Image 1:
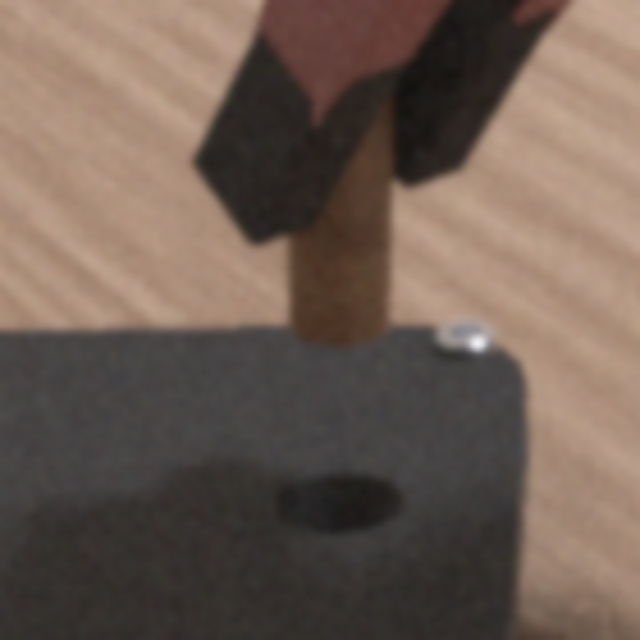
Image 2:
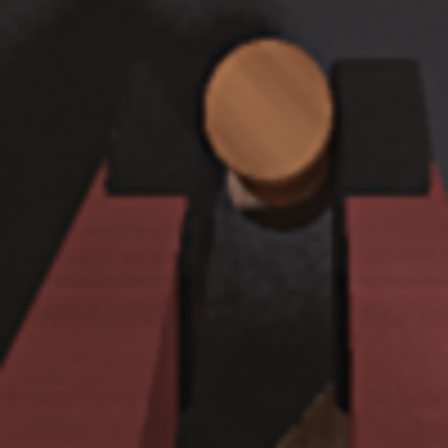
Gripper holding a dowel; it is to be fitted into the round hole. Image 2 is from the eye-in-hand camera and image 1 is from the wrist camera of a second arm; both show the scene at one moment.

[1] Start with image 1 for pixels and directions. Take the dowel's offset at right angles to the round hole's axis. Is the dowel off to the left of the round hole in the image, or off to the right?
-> It's off to the right.
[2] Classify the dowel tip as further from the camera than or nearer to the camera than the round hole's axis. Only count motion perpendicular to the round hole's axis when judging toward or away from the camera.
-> nearer
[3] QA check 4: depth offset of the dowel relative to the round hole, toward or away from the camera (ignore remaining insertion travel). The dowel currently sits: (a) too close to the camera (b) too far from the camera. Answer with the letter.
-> a
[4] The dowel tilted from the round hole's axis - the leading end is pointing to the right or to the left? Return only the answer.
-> left
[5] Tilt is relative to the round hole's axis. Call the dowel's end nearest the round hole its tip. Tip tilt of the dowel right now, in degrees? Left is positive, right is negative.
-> +3°
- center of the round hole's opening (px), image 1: [338, 503]
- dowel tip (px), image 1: [339, 321]
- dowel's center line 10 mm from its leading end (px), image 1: [339, 203]
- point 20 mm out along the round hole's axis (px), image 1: [323, 269]
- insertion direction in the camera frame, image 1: [0.04, 0.87, 0.49]
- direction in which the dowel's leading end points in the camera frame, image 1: [-0.02, 0.83, 0.56]
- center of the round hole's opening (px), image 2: [284, 165]
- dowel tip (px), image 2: [280, 149]
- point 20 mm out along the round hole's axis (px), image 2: [280, 118]
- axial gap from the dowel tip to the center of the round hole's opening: 16 mm
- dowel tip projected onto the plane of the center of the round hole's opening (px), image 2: [284, 184]
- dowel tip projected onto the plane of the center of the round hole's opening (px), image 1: [351, 509]
